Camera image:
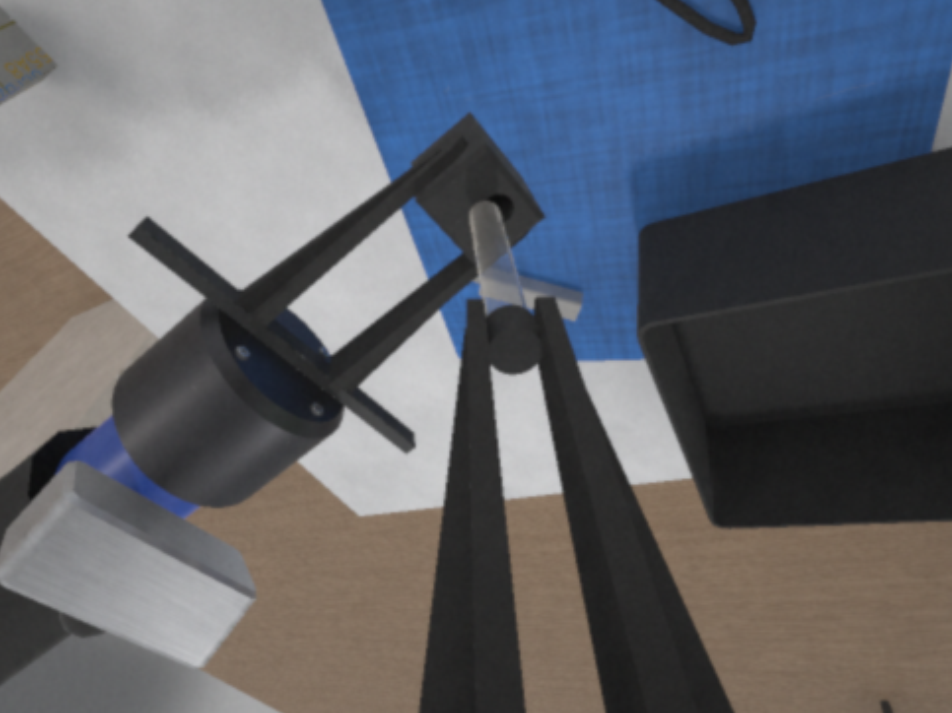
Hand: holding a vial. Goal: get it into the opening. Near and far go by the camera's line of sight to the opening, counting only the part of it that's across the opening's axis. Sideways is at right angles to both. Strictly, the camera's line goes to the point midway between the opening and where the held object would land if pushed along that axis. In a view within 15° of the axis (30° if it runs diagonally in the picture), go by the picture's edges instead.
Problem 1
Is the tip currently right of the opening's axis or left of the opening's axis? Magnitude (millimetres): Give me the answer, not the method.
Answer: Left, 5 mm
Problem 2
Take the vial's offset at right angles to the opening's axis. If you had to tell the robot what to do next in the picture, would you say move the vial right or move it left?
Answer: I'd say move it right.
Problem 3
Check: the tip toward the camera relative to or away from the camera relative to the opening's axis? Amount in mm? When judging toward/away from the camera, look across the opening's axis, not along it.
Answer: Toward, 2 mm
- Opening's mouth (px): (498, 209)
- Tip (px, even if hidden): (484, 214)
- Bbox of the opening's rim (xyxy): [482, 193, 513, 224]
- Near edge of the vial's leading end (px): (479, 202)
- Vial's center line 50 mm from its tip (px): (501, 292)
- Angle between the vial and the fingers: 2°
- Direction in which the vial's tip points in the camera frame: [-0.06, -0.52, 0.85]
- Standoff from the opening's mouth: 5 mm
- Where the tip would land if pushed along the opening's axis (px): (482, 209)
